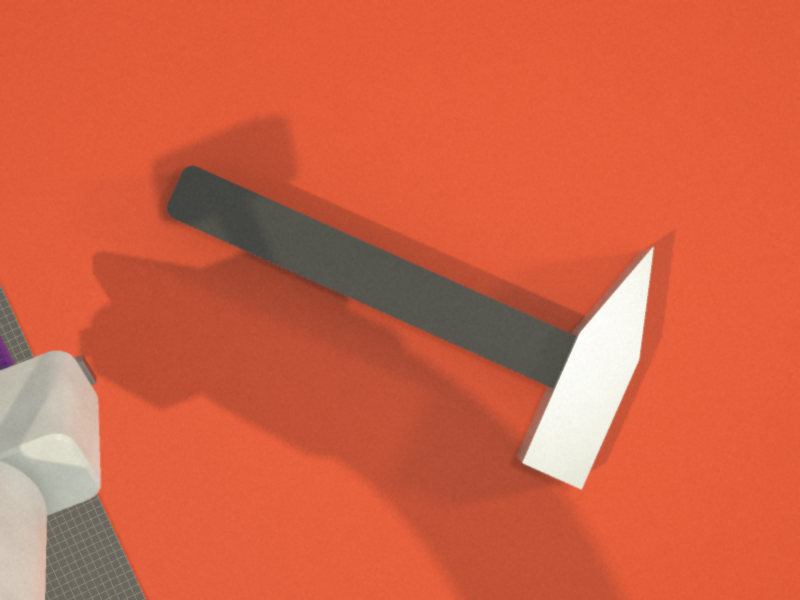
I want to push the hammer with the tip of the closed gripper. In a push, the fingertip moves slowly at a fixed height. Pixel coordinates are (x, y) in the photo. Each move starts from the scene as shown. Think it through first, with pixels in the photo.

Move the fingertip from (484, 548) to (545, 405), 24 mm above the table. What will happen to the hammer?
Center of mass: (565, 371)
Looking along the push, its line passes 3 mm left of the center of mass.
That leaves almost no lever to turn it.
Answer: It slides along with almost no turn.

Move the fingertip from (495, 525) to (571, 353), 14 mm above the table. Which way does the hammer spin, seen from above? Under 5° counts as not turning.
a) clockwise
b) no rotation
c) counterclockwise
Center of mass: (565, 371)
Looking along the push, its line passes 1 mm left of the center of mass.
That leaves almost no lever to turn it.
Answer: b

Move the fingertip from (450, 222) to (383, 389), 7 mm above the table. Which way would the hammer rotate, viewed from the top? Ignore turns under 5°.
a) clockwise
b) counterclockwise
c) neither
Center of mass: (565, 371)
Looking along the push, its line passes 83 mm right of the center of mass.
Pushing on the right turns it counterclockwise.
Answer: b

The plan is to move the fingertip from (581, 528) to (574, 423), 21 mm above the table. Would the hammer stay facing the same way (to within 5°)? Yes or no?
Center of mass: (565, 371)
Looking along the push, its line passes 2 mm right of the center of mass.
That leaves almost no lever to turn it.
Answer: Yes

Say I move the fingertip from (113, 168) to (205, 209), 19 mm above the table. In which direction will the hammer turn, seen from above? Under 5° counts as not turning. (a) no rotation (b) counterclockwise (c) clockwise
Center of mass: (565, 371)
The line of the push goes through the center of mass.
That leaves almost no lever to turn it.
Answer: a
